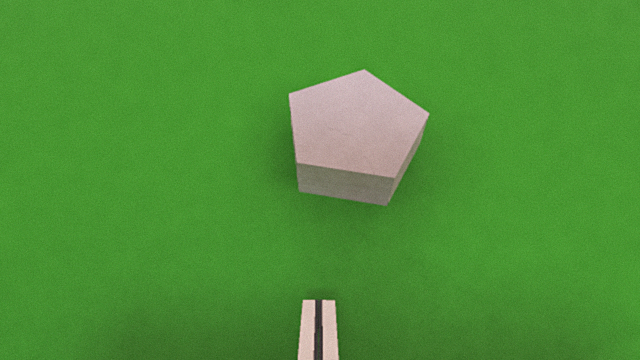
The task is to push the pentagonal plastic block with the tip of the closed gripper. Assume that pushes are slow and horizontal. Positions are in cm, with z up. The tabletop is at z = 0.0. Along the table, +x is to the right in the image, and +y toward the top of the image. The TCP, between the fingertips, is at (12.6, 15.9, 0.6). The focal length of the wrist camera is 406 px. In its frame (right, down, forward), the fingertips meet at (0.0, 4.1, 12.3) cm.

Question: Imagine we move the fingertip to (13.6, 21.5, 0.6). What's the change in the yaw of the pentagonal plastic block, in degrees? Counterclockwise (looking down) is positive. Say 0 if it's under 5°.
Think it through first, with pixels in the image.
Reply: The push goes from (318, 314) to (344, 166).
In the image, it goes mostly up.
The center of mass is at (352, 136). Projected to the push's height, it's at (352, 141).
The push's line passes through the center of mass.
Pushing up, through the center of mass, slides it with almost no turn.
Answer: 0

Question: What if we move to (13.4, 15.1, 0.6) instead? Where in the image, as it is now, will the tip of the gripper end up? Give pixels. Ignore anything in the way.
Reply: (346, 344)

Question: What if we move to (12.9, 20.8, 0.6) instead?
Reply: (327, 181)
